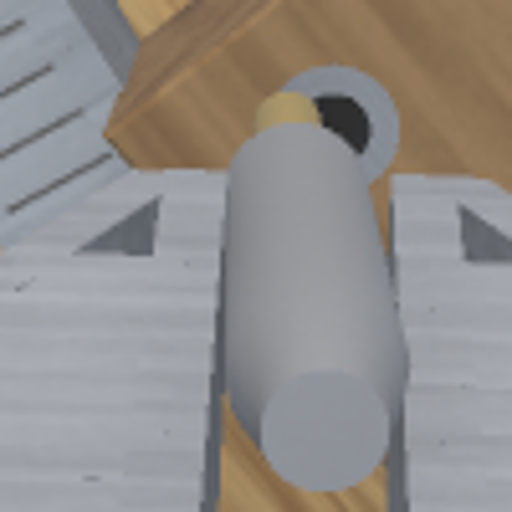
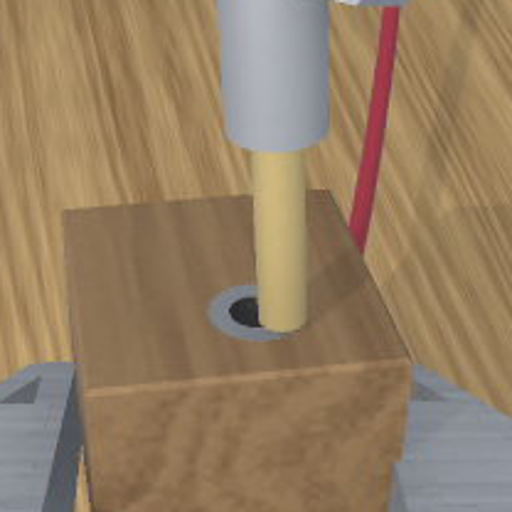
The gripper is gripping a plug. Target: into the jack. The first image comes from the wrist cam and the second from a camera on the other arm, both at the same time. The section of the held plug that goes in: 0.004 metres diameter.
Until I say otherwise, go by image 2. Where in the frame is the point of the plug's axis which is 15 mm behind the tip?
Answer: [278, 162]
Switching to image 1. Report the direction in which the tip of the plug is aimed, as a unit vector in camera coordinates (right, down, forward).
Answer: [-0.07, -0.29, 0.95]
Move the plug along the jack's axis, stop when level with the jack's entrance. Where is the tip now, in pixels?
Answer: [287, 120]
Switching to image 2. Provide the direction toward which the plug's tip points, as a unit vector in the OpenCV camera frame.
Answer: [0.05, 0.74, 0.67]
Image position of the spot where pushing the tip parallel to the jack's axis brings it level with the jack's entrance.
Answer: [282, 325]
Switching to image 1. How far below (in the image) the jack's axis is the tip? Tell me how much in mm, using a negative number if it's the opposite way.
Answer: -0.6
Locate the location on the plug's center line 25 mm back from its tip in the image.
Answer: [300, 226]
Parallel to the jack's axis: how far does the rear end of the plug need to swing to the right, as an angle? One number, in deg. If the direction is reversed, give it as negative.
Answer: -3.0
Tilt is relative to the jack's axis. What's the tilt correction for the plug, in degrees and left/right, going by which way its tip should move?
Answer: 3.0° right
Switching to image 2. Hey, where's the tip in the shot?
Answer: [283, 322]
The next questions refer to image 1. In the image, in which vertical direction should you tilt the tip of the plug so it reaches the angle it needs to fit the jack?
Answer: Up
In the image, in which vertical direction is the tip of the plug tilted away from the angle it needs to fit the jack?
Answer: Down
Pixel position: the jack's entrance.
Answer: [333, 130]
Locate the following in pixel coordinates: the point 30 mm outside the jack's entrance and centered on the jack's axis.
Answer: [327, 286]
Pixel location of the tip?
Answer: [287, 121]
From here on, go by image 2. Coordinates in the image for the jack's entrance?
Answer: [256, 312]
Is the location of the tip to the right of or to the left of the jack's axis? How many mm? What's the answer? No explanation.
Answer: 2.2 mm right
